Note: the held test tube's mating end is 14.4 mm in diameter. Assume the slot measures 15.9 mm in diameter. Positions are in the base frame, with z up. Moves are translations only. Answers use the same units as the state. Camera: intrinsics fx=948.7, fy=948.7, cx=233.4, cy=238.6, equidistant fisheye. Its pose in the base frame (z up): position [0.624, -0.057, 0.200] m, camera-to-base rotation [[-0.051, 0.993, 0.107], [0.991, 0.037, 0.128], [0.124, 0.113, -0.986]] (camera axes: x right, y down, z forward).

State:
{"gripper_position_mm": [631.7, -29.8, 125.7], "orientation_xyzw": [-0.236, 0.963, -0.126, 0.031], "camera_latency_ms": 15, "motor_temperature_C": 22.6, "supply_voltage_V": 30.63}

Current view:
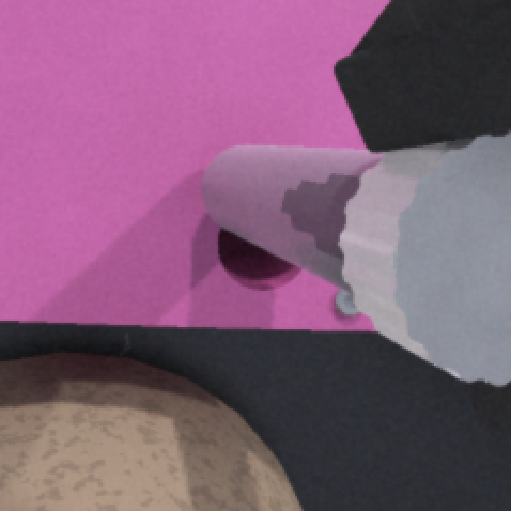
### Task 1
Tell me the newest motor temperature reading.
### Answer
22.6 C
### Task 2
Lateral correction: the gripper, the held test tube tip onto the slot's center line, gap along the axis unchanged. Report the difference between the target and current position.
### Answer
[9.5, 4.6, 0.0]
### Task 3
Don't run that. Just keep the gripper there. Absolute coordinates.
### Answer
[631.7, -29.8, 125.7]
